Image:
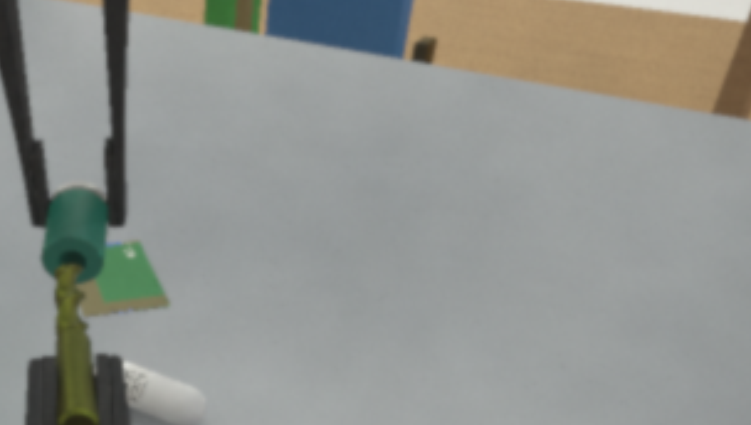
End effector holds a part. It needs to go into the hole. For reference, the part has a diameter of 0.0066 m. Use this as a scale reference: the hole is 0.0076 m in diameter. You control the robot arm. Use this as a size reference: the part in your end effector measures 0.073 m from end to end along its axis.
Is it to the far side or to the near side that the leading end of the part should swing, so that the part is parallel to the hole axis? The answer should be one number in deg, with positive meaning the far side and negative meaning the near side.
-24

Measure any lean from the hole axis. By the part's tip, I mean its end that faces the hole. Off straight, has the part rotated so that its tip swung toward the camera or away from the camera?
Away from the camera

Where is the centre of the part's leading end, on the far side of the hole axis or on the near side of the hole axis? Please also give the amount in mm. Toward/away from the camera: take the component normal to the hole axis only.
near side, 19.4 mm

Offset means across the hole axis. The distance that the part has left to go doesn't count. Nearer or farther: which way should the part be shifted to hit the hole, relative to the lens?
Farther

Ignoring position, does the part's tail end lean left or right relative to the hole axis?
right

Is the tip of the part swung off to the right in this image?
No.

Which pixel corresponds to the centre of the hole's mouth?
[72, 261]

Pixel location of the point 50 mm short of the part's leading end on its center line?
[74, 365]

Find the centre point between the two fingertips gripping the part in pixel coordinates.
[75, 369]

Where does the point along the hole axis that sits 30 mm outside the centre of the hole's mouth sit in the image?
[60, 348]

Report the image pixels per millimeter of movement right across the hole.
3.9

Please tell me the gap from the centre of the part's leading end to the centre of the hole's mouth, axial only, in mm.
24.7 mm

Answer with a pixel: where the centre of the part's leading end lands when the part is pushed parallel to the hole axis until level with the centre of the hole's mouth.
[78, 201]

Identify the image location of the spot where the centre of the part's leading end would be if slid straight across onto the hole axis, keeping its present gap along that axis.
[62, 331]
